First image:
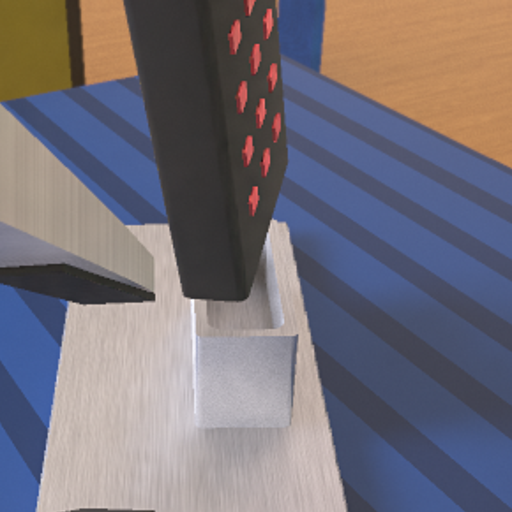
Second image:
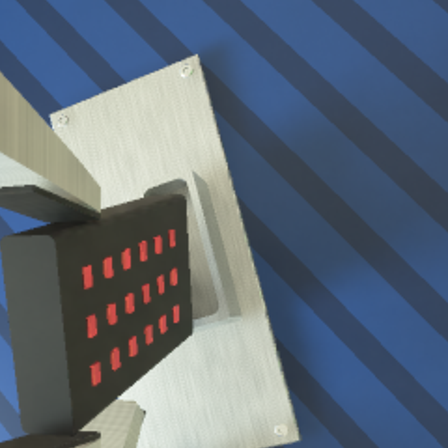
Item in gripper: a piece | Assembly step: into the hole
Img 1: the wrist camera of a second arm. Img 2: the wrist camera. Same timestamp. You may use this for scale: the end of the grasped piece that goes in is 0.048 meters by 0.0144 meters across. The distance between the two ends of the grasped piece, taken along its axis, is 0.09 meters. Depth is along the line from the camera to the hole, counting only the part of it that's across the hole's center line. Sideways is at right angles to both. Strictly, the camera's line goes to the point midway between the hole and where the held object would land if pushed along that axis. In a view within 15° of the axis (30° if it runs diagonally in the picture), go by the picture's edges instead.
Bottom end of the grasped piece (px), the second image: (169,267)
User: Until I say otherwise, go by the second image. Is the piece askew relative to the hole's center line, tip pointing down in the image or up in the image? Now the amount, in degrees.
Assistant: Up, 16°
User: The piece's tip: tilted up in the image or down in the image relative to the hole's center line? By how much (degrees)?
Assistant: Up, 16°
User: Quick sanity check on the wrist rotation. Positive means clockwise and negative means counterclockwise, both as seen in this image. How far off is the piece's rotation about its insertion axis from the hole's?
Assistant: 16°
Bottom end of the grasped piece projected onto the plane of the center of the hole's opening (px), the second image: (181,271)
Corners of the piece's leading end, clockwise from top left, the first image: (229,155), (289,156), (247,303), (180,298)
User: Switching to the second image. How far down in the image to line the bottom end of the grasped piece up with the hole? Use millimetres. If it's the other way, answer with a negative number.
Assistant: -6.6
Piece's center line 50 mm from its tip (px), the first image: (210,15)
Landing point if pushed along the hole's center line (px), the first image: (235,288)
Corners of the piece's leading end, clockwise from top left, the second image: (144,195), (186,193), (193,336), (153,335)
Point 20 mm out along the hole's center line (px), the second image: (165,244)
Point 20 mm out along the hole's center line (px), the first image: (242,194)
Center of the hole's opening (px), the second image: (180,250)
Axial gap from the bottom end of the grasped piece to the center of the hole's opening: 16.4 mm
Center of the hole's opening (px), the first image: (240,272)
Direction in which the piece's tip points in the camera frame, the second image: [0.42, -0.27, 0.87]
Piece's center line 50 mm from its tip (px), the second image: (108,300)
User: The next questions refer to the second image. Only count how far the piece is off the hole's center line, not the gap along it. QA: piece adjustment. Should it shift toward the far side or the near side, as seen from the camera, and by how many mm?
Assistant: Far side, 3.2 mm
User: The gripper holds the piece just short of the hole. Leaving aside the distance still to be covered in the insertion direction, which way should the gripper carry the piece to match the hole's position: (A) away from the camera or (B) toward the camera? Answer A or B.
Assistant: A
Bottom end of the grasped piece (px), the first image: (237,224)
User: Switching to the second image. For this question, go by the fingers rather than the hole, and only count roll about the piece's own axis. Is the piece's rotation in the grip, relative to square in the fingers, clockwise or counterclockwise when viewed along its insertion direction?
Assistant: Clockwise
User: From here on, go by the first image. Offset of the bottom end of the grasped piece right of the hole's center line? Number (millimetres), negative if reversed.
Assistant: -0.9
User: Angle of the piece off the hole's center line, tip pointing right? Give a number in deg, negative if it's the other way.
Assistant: 7
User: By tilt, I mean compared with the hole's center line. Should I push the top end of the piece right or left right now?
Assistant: Right
